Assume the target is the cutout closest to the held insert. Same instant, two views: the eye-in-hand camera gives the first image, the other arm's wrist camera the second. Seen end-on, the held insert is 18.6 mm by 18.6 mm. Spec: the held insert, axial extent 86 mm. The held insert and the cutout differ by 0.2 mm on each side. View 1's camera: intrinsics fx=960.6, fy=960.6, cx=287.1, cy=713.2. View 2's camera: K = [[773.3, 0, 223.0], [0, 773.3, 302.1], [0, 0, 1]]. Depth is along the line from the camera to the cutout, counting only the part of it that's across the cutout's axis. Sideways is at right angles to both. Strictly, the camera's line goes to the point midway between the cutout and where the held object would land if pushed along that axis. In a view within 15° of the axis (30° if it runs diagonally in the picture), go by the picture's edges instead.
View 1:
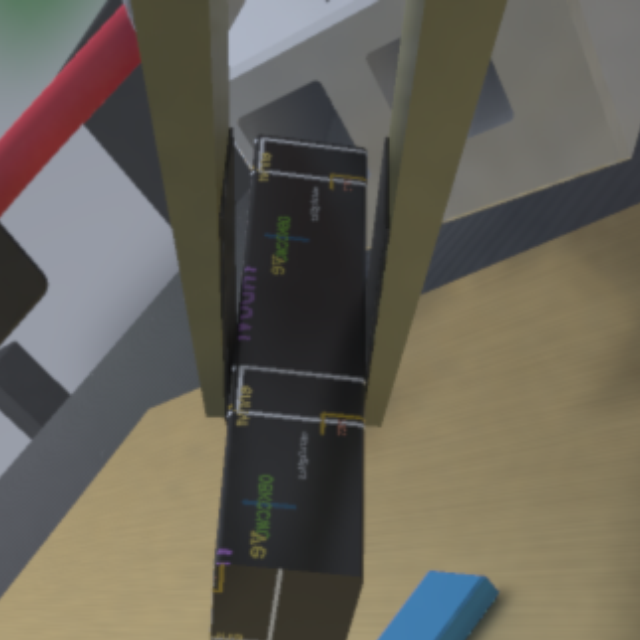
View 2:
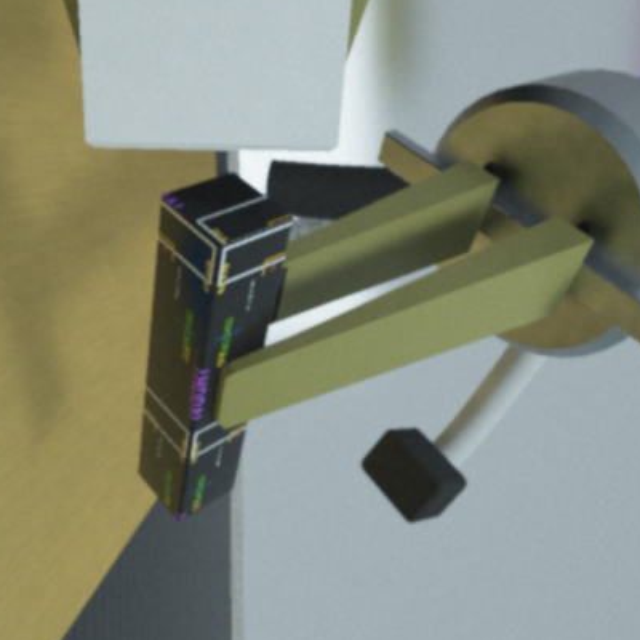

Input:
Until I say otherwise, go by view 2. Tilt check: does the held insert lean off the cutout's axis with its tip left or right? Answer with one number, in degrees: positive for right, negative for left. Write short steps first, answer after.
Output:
Tip at [227, 206]
50 mm back along its center line: [200, 386]
If it were straight, that would be at [221, 427]
The difference has a component of 23.3 px left
At about 4.45 px/mm, that's 23.3 / 4.45 = 5.2 mm
Its back end leans asin(5.2 / 50) = 6° that way, so its tip points right
Answer: 6
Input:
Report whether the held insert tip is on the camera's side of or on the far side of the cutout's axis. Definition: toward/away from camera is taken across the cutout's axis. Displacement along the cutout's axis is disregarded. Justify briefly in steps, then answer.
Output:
View 2: tip at [227, 206], cutout at [231, 133]
View 1: tip at [305, 194], cutout at [303, 148]
Let g be the gap along the axis, d the offset away from view 2's camera, and s the offset to the right in view 2
s ≈ -0.3 mm
In view 2 it looks 13.5 mm out along the axis: 0.98 g - 0.21 d = 13.5
In view 1 it looks 3.6 mm across the axis (right is positive): 0.52 d - 0.85 s = 3.6
Solving: g = 15.2 mm, d = 6.4 mm
Answer: far side
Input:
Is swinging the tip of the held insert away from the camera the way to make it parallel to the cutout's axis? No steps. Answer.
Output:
yes
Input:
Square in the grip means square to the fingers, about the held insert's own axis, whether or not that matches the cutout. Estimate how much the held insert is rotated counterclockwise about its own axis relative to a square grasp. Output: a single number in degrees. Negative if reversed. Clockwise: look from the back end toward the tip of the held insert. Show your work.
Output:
Across its tip, its midline runs from [188, 219] to [263, 193]
Square in the fingers, that would run from [186, 218] to [265, 195]
So it's rolled about 4° clockwise
Answer: -4
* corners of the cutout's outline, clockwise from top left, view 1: [234, 120], [318, 78], [372, 176], [291, 209]
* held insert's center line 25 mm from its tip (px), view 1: [300, 293]
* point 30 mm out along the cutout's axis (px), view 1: [248, 263]
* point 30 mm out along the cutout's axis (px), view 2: [226, 290]
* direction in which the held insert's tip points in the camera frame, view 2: [0.12, -0.75, -0.64]
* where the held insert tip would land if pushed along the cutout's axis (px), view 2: [229, 126]
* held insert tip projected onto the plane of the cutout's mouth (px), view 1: [332, 137]
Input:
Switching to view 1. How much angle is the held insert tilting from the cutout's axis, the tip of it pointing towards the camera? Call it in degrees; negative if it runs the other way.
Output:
-10
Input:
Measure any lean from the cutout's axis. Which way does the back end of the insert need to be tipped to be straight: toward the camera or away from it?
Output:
The back end needs to be tipped away from the camera.
